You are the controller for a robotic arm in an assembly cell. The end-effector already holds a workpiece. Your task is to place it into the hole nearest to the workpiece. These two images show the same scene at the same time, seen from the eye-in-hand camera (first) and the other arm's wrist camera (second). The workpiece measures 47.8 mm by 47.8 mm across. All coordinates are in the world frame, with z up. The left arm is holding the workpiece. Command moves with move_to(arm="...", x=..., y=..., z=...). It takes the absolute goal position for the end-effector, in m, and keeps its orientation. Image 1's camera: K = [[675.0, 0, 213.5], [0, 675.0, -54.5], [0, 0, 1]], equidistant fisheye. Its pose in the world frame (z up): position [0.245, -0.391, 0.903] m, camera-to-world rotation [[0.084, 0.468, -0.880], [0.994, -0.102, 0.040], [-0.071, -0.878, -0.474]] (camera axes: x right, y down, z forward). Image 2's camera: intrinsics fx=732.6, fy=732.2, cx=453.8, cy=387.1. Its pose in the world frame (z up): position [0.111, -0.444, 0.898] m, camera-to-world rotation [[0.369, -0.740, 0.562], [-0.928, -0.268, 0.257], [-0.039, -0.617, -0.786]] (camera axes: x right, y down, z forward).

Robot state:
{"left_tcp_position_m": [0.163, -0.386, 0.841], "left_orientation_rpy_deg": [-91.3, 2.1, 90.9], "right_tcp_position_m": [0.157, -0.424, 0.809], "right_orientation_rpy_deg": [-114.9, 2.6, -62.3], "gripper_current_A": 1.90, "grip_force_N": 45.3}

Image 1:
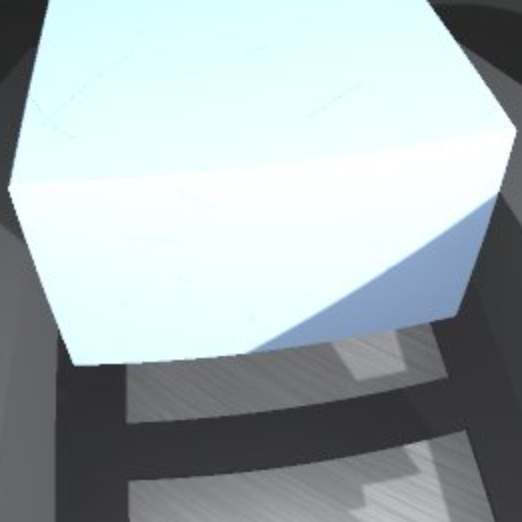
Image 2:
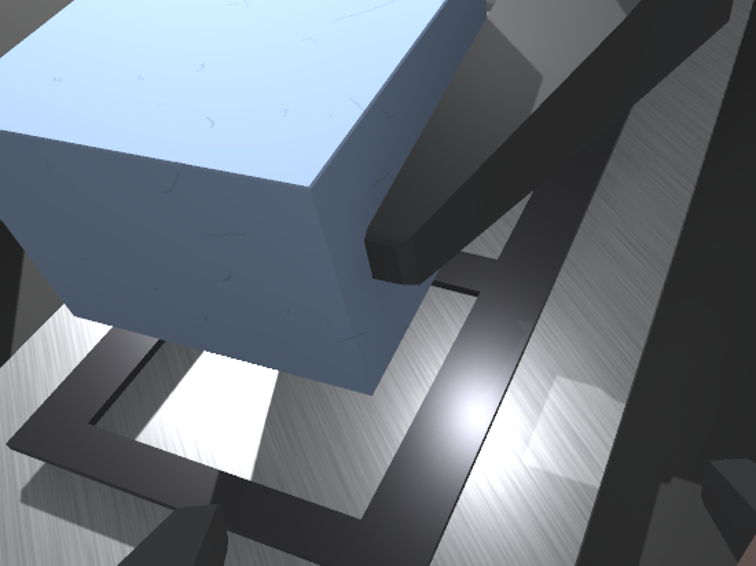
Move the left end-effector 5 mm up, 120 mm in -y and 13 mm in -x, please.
move_to(arm="left", x=0.150, y=-0.506, z=0.846)
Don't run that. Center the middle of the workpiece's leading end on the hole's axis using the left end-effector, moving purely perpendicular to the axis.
move_to(arm="left", x=0.159, y=-0.382, z=0.841)
